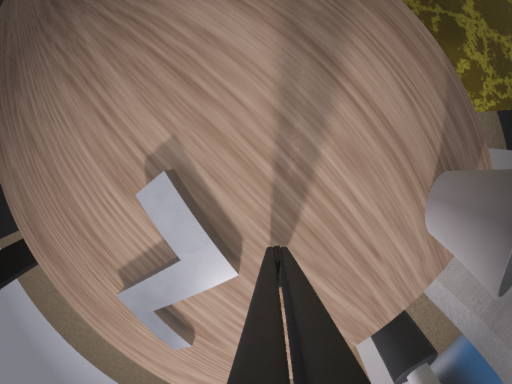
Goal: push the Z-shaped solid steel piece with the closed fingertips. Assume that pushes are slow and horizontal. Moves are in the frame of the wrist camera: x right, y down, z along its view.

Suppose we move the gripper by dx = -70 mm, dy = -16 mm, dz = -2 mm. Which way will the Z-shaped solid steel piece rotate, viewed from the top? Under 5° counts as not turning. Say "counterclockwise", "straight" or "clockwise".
counterclockwise

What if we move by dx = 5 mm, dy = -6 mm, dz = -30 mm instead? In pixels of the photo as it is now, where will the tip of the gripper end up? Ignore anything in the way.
(293, 266)

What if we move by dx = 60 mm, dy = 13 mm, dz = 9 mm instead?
(355, 265)

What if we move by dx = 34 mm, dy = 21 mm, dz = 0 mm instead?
(326, 284)
